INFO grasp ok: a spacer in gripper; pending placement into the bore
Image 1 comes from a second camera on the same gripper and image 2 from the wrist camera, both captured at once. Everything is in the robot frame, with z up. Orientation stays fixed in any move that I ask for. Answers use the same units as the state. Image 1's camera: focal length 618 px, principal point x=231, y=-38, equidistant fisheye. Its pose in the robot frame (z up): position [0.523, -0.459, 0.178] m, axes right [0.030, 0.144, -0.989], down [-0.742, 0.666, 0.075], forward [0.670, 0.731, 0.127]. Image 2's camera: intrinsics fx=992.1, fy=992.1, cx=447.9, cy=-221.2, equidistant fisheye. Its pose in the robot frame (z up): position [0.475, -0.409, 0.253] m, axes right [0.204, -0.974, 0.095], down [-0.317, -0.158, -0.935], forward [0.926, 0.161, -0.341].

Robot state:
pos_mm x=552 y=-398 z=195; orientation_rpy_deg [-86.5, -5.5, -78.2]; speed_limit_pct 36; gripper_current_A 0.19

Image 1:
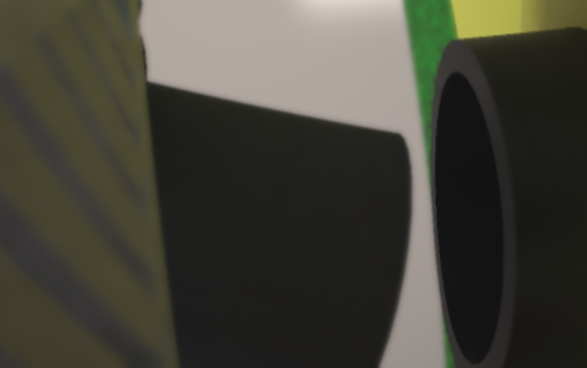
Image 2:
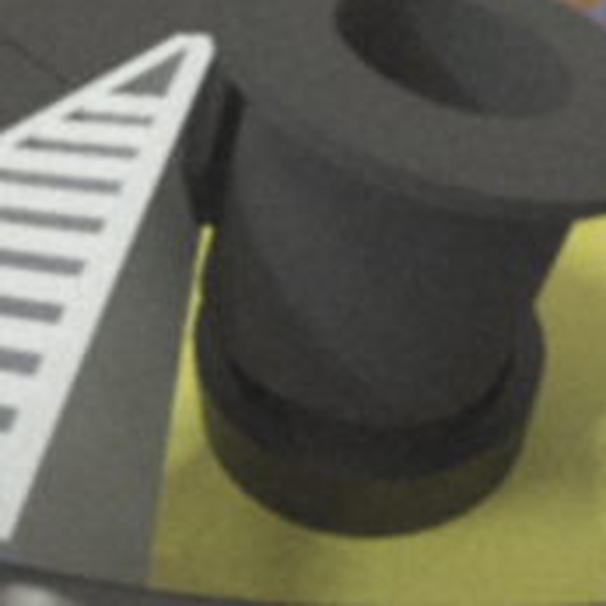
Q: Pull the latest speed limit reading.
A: 36%
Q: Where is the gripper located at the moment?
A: x=552 y=-398 z=195
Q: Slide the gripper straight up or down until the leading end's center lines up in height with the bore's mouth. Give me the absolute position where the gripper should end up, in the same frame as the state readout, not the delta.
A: x=552 y=-398 z=184
